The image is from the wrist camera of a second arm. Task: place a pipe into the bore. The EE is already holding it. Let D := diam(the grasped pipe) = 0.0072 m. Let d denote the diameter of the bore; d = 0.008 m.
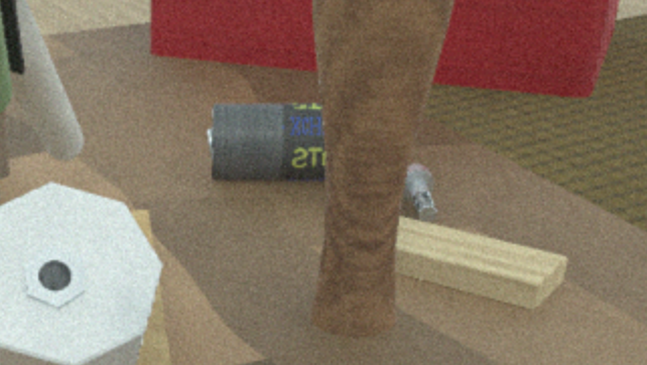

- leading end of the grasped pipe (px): (64, 140)
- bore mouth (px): (55, 275)
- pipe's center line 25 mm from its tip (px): (47, 108)
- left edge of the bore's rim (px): (38, 274)
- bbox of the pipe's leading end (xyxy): [44, 120, 83, 160]
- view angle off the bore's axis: 25 degrees
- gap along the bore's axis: 68.4 mm
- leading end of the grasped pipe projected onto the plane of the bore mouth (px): (56, 296)
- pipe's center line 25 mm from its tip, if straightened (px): (68, 57)
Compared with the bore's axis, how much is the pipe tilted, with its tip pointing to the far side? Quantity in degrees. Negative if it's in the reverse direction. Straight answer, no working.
20
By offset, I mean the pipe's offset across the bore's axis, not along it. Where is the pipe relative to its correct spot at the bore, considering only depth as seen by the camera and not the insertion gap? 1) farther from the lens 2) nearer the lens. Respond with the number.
2
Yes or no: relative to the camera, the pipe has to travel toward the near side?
No
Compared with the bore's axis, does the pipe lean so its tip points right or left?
right
